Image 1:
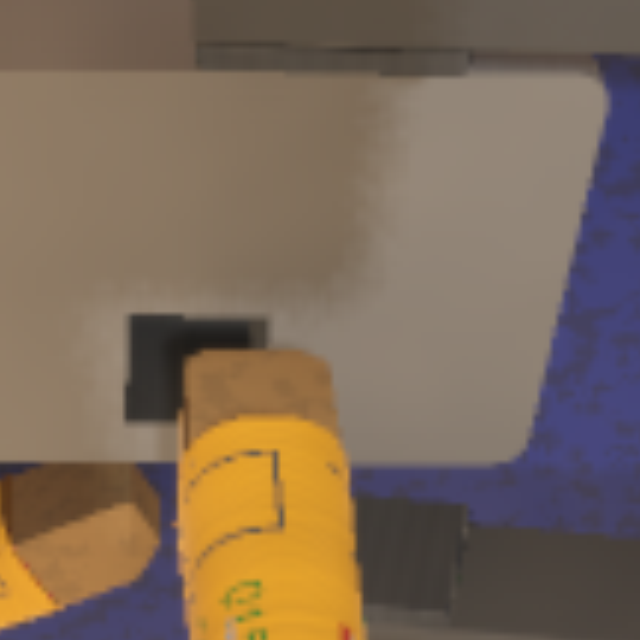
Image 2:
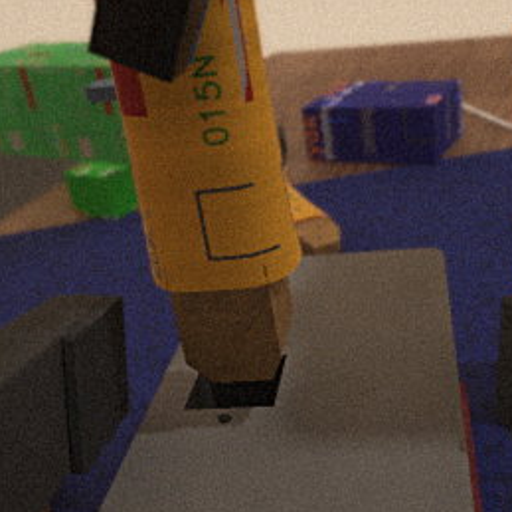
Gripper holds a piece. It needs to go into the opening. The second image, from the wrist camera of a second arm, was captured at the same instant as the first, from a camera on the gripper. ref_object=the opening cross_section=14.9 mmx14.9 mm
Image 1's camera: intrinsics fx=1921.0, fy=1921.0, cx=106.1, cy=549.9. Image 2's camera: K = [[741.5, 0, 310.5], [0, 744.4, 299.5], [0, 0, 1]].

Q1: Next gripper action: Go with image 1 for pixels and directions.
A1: Shift the piece 5.4 mm left and 3.1 mm away from the camera. Then guide it straight in.
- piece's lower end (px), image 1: [248, 382]
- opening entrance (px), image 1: [195, 370]
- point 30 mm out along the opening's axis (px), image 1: [211, 572]
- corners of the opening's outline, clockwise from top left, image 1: [128, 315], [271, 315], [260, 422], [124, 422]
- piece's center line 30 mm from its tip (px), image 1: [271, 594]
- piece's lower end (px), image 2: [247, 364]
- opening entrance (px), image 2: [237, 381]
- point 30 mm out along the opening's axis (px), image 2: [202, 214]
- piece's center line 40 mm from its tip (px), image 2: [197, 110]
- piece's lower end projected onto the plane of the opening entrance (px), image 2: [254, 397]
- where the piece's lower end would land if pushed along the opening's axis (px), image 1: [244, 342]
